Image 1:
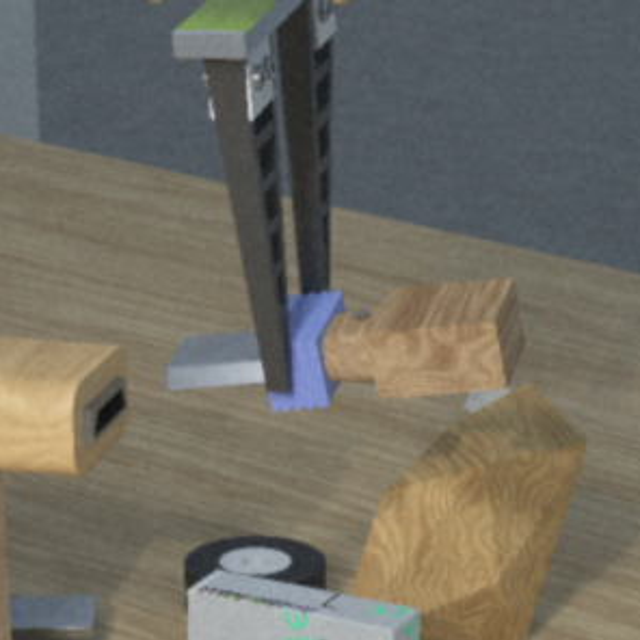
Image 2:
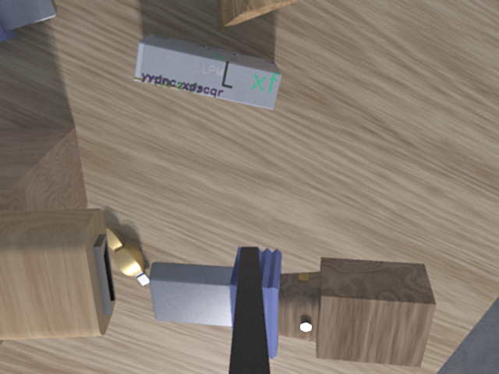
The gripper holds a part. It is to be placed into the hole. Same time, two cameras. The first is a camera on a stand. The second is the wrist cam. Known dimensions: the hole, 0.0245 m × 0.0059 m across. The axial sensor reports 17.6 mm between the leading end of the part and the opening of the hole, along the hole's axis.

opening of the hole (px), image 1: [110, 410]
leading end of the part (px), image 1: [177, 361]
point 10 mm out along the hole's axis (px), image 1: [148, 413]
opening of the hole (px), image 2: [109, 274]
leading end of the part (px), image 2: [154, 294]
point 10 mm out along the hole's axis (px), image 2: [137, 273]
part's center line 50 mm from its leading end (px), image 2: [310, 306]
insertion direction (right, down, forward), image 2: [-1.00, 0.03, -0.04]
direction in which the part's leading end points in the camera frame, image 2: [-0.99, -0.05, 0.11]
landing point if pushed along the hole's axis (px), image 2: [99, 296]
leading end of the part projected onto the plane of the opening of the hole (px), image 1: [109, 356]
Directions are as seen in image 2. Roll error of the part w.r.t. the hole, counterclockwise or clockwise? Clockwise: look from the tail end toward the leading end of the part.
counterclockwise
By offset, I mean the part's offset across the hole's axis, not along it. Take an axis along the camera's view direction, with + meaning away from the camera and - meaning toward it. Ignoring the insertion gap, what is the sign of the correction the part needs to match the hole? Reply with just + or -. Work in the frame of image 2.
+
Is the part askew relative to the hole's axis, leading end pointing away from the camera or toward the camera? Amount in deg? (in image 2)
away, 7.5°
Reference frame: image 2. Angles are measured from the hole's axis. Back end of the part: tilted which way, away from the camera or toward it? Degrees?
Toward the camera, 7.5°
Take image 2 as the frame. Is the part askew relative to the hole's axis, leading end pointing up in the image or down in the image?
up
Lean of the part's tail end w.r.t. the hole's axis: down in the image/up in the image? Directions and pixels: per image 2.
down
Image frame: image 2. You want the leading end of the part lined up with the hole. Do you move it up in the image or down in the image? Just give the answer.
up
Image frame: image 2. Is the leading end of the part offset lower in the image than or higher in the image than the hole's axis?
lower
